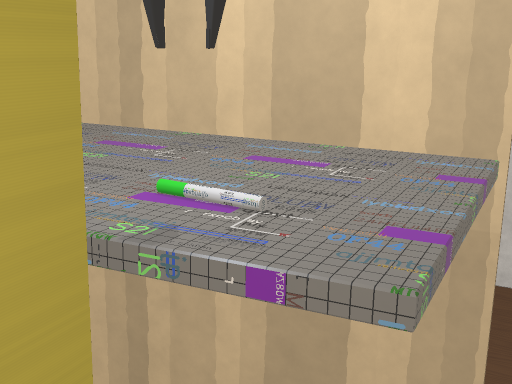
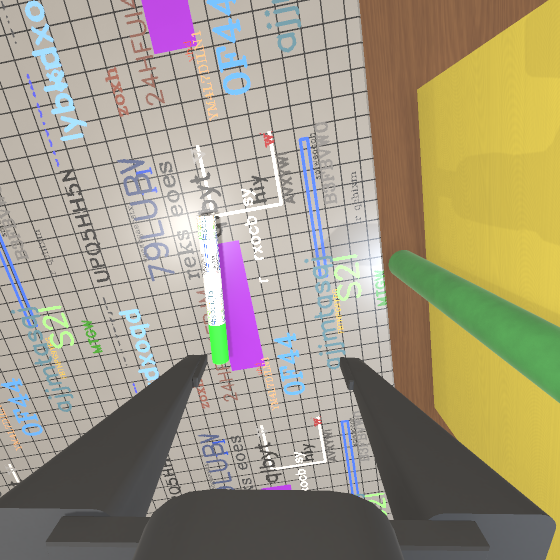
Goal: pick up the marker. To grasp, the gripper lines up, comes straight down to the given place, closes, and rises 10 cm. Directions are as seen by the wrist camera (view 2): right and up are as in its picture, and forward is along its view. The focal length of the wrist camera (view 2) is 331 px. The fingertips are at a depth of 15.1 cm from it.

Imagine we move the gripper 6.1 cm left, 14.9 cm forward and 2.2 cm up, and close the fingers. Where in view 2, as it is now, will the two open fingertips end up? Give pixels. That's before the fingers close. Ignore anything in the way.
[176, 294] and [243, 296]

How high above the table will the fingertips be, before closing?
1.5 cm

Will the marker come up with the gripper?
No

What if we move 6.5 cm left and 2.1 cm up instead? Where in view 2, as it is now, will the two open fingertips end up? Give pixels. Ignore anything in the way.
[64, 311] and [196, 313]

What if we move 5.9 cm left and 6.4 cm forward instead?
[138, 334] and [231, 336]

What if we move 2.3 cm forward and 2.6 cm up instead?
[217, 297] and [331, 300]
